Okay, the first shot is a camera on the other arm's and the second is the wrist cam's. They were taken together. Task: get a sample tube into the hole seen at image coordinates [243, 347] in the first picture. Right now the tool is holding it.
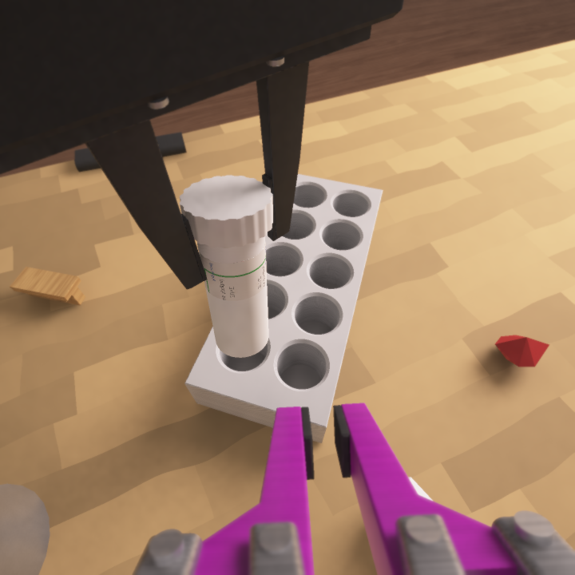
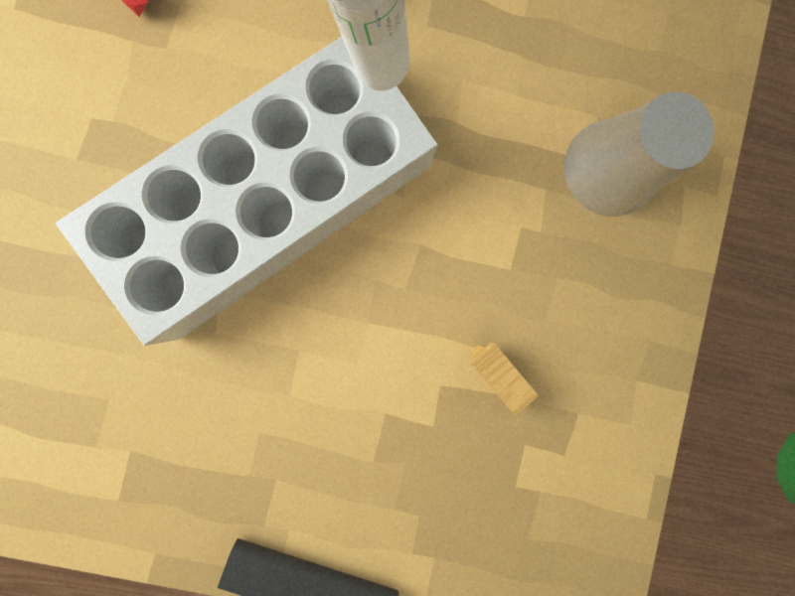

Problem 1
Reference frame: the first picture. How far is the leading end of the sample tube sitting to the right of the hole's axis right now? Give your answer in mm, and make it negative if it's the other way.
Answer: 1
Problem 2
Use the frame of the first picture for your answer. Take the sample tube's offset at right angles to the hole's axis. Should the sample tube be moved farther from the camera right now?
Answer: Yes
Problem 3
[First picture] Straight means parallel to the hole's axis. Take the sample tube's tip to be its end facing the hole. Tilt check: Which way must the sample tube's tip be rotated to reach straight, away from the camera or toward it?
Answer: The tip must be rotated 11° away from the camera.
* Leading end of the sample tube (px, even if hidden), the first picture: [242, 337]
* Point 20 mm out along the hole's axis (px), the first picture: [239, 331]
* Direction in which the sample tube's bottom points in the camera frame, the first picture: [-0.01, 0.74, 0.67]
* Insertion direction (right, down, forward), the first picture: [0.00, 0.59, 0.81]
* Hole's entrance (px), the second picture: [371, 139]
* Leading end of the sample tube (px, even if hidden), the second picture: [382, 61]
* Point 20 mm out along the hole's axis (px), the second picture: [370, 122]
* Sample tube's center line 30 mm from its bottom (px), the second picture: [372, 21]
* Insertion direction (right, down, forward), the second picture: [-0.06, 0.02, 1.00]
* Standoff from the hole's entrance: 44 mm
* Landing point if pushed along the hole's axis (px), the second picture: [381, 113]
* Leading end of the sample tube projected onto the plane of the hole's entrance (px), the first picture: [250, 372]
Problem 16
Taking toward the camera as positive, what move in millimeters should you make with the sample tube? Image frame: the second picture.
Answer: 16 mm
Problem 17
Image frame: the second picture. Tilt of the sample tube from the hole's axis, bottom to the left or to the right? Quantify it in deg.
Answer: Right, 8°
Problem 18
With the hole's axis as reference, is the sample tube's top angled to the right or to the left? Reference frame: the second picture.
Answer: Left
